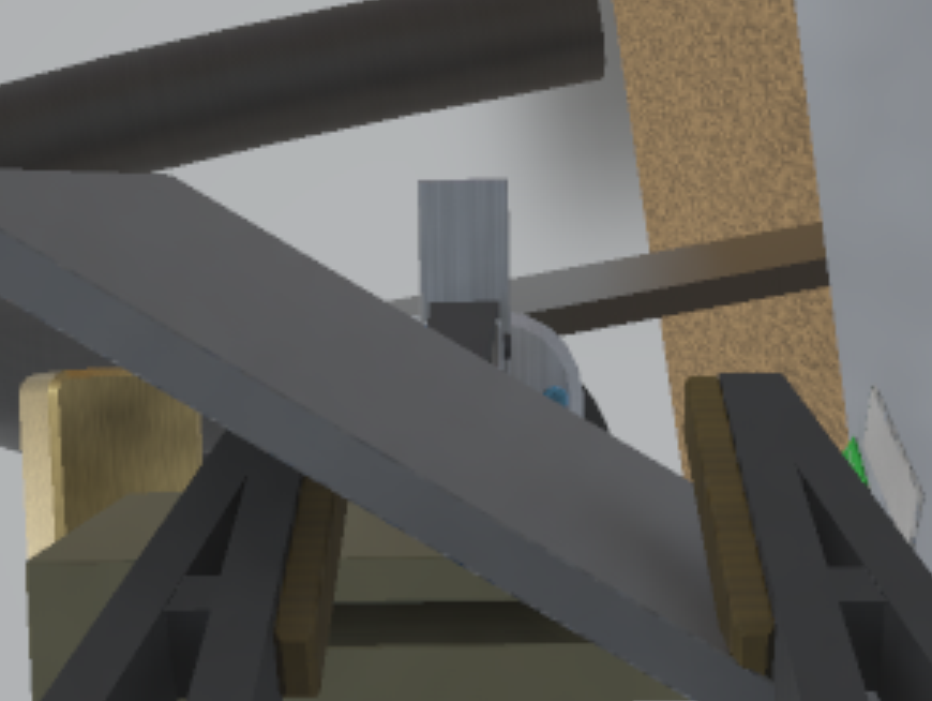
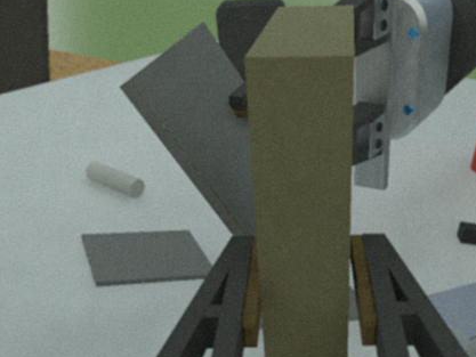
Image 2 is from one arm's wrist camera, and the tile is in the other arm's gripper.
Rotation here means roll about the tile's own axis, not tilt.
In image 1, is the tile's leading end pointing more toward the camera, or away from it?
Away

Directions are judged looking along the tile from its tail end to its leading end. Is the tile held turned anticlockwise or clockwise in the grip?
Clockwise
